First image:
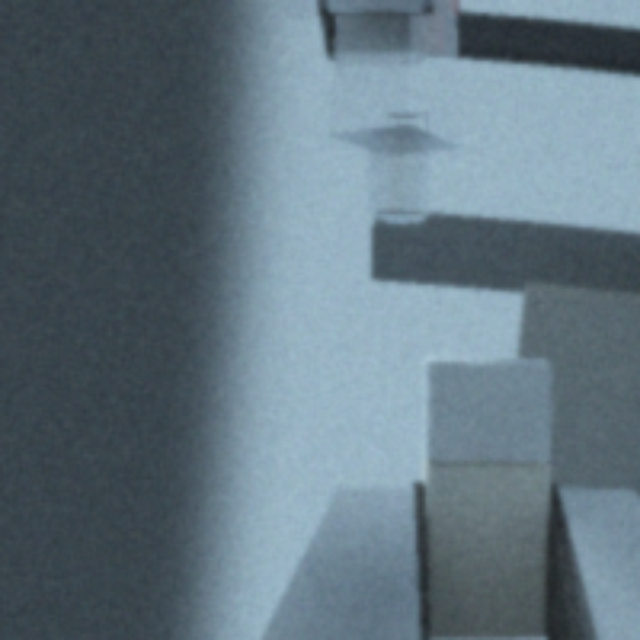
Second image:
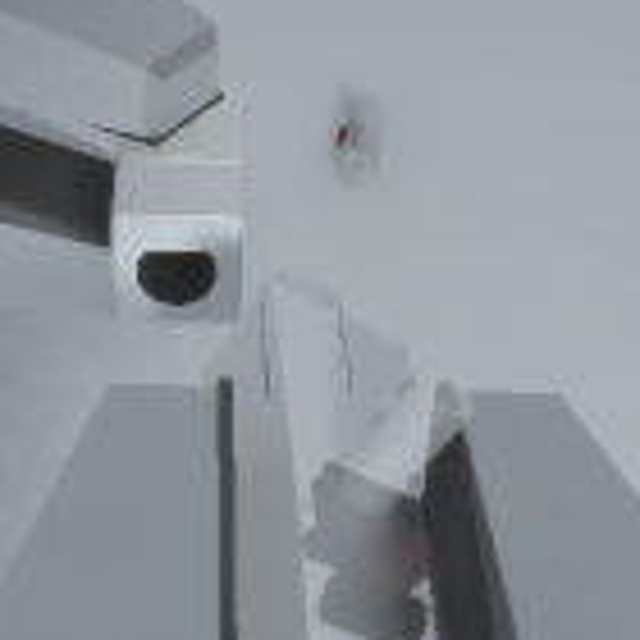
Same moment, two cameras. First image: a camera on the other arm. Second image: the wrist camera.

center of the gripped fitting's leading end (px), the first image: (396, 218)
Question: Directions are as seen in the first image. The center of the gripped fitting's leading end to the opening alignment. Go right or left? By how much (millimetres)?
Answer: 8.0 mm right
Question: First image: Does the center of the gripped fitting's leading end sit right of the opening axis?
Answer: no
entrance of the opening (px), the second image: (176, 272)
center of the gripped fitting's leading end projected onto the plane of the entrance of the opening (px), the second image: (289, 194)
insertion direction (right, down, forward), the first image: [0.00, 0.98, 0.17]
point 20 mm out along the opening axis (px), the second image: (172, 432)
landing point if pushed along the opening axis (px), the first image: (396, 358)
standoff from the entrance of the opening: 13.3 mm
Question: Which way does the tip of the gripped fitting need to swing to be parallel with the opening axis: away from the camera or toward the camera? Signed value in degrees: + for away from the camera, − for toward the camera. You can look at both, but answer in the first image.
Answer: 2
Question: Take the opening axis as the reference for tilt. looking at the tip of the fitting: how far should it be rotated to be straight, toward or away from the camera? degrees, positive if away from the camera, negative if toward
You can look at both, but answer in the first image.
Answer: +2°
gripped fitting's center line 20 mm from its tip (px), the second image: (320, 482)
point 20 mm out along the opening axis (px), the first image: (484, 132)
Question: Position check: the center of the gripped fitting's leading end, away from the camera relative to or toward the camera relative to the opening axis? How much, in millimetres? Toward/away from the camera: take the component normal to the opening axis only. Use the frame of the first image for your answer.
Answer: 8.4 mm away
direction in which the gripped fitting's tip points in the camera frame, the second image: [-0.02, -0.68, 0.73]
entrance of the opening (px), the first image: (484, 358)
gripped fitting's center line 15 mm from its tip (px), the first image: (397, 67)
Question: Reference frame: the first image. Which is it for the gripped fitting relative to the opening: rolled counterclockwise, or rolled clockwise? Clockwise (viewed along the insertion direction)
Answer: clockwise
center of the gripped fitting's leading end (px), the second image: (297, 293)
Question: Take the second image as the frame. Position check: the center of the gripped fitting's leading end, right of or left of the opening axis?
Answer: right
